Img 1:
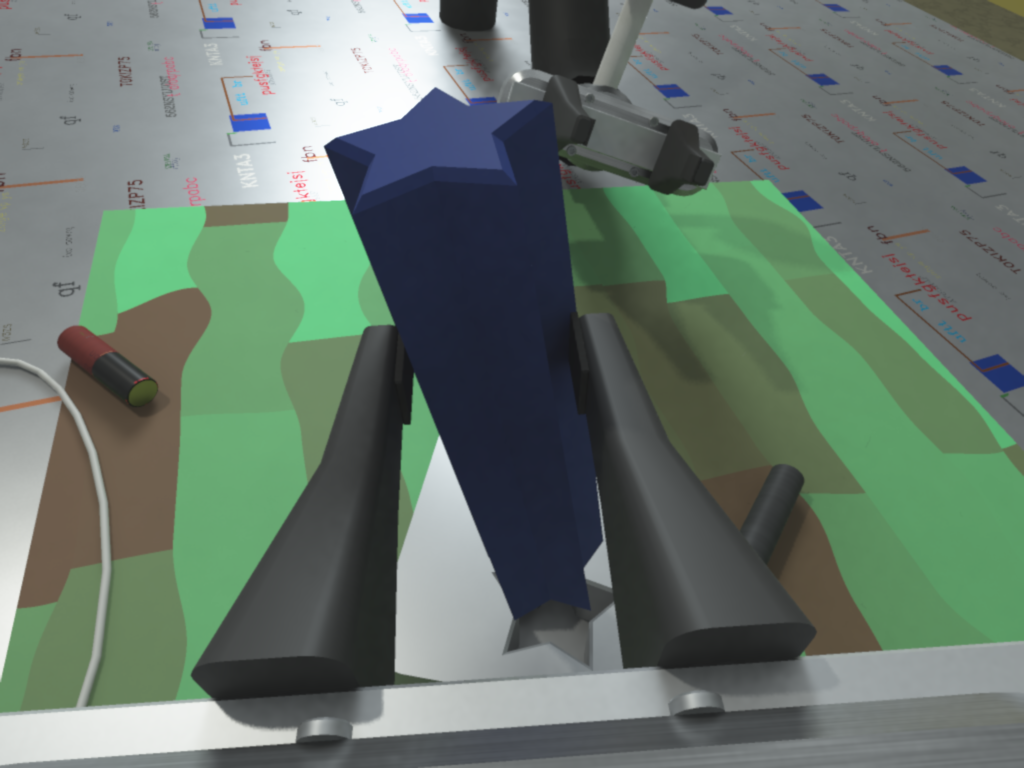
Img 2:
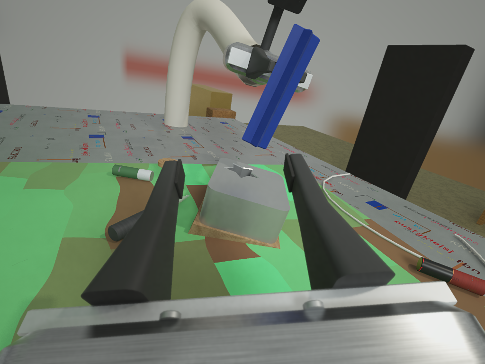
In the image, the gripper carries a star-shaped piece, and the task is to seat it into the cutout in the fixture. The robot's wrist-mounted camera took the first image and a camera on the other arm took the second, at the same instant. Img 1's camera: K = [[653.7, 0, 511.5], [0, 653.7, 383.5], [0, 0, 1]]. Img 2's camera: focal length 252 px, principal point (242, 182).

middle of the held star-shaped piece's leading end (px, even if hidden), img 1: (547, 568)
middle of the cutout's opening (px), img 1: (555, 603)
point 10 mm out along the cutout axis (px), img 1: (556, 588)
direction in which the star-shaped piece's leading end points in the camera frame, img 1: [0.16, 0.66, 0.74]
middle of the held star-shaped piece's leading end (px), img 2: (252, 143)
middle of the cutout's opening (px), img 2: (242, 170)
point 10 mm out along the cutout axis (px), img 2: (244, 163)
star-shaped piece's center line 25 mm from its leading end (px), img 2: (262, 123)
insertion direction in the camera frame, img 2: [-0.29, 0.88, 0.39]
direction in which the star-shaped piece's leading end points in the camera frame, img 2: [-0.42, 0.85, 0.32]
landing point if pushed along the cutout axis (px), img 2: (244, 169)
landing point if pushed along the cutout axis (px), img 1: (545, 621)

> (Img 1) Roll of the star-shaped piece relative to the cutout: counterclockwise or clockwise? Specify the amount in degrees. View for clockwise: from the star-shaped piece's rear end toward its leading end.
14° counterclockwise

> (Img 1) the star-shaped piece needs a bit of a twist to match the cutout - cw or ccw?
cw

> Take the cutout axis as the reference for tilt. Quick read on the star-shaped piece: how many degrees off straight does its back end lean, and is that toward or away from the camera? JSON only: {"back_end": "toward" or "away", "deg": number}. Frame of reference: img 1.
{"back_end": "toward", "deg": 3}

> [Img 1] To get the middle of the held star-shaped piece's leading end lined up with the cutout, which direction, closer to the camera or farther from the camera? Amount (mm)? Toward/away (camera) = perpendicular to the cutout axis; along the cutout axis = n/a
6 mm farther

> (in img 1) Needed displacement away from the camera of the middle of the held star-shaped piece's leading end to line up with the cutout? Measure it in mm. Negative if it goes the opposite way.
6

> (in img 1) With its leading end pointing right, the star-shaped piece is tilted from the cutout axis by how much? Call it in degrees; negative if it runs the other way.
8

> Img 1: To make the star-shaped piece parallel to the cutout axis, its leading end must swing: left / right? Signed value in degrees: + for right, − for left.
-8

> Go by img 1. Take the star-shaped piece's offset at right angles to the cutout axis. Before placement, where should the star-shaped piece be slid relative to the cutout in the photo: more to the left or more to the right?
It should be slid more to the right.

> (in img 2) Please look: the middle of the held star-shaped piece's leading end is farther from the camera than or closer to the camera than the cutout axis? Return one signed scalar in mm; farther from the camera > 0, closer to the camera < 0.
6

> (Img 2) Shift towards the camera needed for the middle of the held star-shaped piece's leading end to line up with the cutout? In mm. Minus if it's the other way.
6

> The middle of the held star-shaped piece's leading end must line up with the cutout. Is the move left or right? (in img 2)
left

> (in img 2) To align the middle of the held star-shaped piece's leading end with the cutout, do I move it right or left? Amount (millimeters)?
2 mm left
